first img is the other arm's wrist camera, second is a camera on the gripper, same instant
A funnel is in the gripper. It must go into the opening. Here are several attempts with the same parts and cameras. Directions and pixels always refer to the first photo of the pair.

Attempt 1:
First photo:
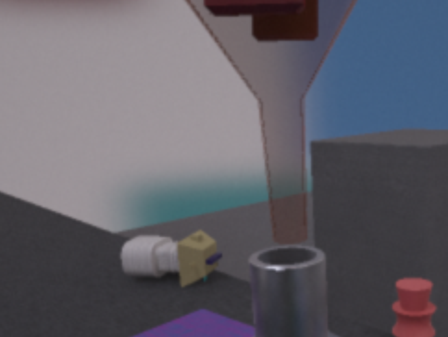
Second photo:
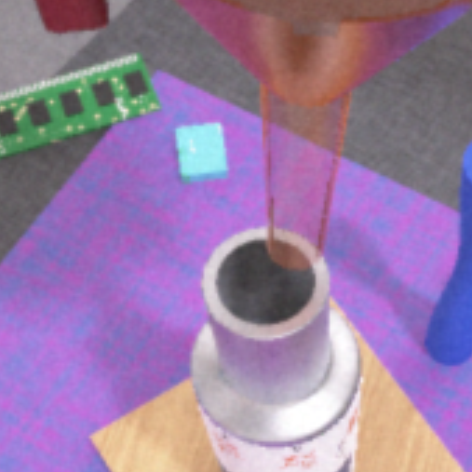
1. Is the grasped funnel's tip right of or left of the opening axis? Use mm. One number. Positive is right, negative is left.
1.5
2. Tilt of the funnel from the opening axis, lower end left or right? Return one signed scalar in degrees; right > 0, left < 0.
1
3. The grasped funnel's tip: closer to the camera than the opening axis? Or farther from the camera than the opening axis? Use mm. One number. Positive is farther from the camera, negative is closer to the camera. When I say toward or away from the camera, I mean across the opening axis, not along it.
-7.3
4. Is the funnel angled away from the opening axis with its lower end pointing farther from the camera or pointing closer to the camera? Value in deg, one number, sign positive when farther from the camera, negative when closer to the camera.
4
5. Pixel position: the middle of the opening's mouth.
(287, 255)

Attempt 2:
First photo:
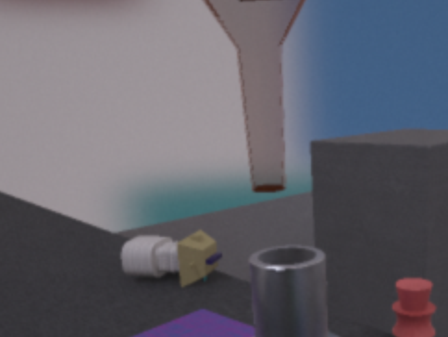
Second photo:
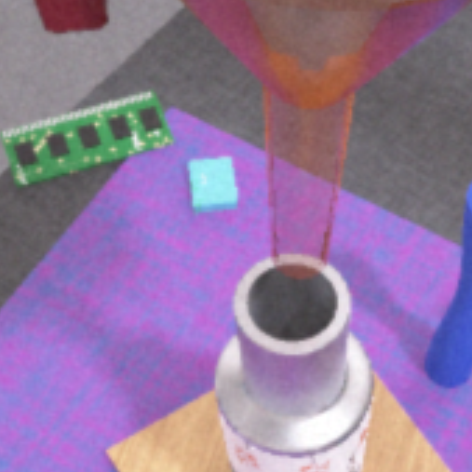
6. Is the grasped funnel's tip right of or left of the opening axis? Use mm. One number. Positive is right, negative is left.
-5.0
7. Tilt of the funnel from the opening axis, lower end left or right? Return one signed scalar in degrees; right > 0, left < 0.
0
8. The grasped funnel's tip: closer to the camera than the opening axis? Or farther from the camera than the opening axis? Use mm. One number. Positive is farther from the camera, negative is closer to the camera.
-0.7
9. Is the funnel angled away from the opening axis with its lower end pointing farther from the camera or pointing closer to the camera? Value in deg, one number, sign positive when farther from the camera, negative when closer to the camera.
2
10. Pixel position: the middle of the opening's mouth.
(287, 255)

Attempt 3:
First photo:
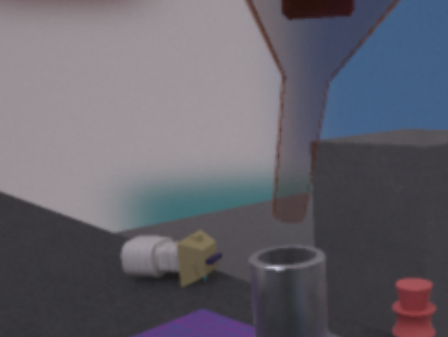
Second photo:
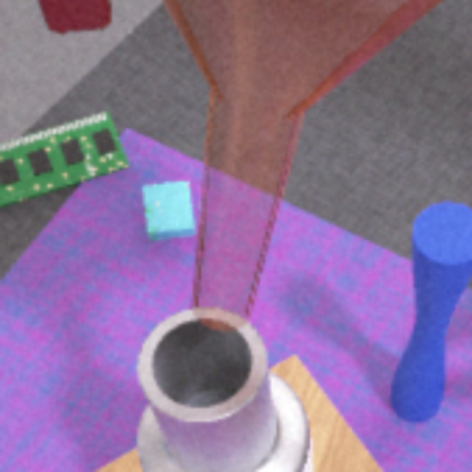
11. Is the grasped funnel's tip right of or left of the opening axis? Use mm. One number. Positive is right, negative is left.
1.3
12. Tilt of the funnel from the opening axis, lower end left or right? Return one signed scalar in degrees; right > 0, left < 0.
-9
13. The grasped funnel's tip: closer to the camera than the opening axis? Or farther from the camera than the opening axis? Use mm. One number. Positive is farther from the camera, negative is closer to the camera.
-6.5
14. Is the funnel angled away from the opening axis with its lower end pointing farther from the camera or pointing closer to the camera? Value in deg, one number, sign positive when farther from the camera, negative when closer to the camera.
16
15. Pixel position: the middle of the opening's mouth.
(287, 255)

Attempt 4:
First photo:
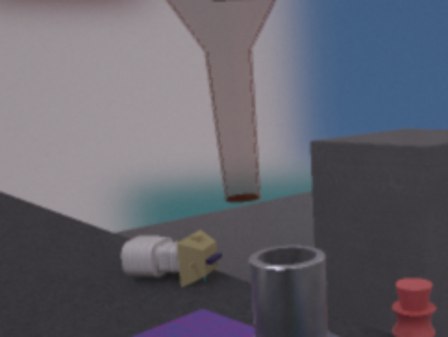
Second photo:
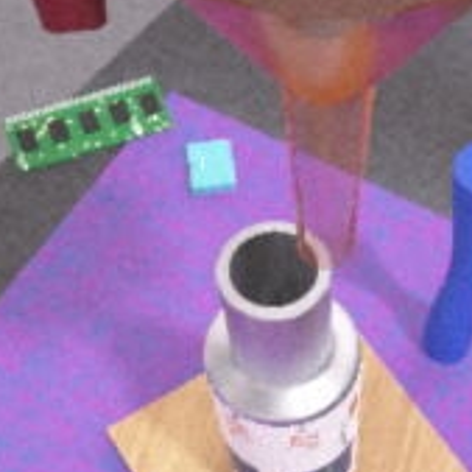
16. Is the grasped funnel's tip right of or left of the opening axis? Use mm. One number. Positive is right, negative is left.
-13.9
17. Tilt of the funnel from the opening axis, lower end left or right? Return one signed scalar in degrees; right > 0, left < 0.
1
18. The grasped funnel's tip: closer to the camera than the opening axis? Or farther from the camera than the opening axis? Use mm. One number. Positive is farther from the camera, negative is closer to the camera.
-9.1
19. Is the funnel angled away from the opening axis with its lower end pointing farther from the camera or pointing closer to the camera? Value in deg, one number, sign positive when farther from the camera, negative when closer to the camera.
0
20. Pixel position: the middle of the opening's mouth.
(287, 255)

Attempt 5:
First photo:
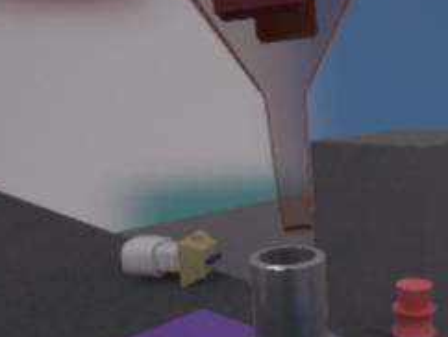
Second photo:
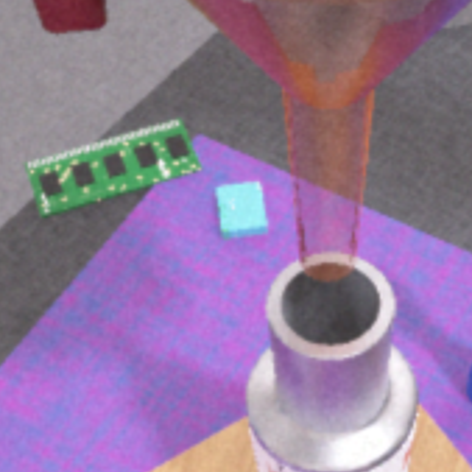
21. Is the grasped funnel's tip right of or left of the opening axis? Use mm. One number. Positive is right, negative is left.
4.5
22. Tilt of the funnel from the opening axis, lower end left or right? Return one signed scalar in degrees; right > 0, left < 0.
2
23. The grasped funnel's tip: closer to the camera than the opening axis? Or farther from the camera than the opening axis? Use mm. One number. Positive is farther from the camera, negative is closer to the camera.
-0.6
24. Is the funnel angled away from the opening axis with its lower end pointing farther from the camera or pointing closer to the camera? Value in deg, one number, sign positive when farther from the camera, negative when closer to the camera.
0
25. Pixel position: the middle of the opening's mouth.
(287, 255)
